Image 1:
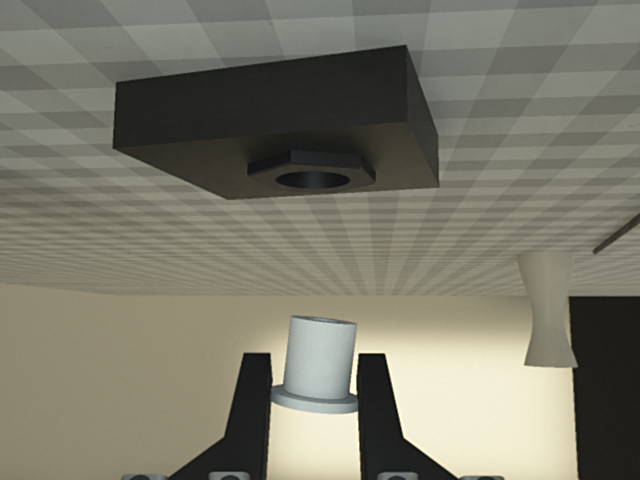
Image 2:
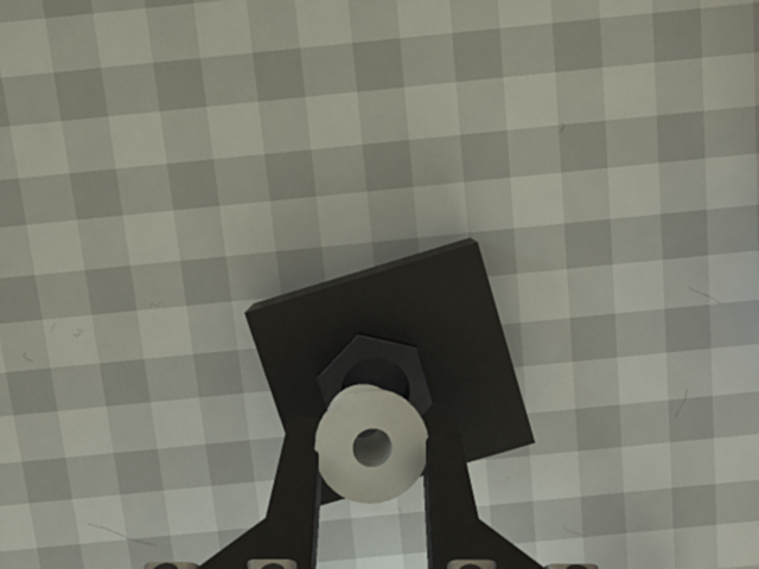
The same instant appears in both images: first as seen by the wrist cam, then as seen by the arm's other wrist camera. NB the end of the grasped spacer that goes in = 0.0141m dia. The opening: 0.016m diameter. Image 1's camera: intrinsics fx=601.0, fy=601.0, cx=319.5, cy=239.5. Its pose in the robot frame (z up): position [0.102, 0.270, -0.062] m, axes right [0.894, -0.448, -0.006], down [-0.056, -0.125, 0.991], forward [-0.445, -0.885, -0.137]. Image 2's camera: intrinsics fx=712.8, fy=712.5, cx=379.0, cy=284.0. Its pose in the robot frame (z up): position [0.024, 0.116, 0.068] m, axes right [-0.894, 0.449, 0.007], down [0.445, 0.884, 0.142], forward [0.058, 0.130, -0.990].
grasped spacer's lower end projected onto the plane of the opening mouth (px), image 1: (324, 183)
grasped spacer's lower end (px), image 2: (362, 420)
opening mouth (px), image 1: (313, 180)
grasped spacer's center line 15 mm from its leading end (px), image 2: (371, 443)
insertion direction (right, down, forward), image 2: [-0.01, -0.14, 0.99]
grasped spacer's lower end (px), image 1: (324, 320)
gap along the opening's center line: 29.3 mm
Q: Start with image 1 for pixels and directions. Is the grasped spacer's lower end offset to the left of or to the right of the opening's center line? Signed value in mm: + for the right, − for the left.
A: 2.5
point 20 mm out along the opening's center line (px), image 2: (375, 419)
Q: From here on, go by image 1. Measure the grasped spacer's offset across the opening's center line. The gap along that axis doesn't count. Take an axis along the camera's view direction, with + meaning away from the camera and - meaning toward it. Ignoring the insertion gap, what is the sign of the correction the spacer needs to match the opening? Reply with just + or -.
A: -
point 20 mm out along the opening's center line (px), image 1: (312, 274)
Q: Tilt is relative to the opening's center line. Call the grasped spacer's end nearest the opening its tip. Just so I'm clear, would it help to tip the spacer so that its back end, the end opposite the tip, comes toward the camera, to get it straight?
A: Yes
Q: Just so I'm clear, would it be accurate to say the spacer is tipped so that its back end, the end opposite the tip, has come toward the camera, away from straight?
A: No
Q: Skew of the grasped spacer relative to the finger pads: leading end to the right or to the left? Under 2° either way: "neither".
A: right
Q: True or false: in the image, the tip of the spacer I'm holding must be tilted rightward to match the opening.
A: False
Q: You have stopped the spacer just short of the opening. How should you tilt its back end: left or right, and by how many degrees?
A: Right, 6°
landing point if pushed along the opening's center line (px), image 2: (364, 378)
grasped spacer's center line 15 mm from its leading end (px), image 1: (315, 391)
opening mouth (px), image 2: (375, 391)
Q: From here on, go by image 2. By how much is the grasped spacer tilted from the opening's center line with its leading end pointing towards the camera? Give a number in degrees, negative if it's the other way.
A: -4
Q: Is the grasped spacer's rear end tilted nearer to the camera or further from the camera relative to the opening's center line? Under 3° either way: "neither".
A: nearer
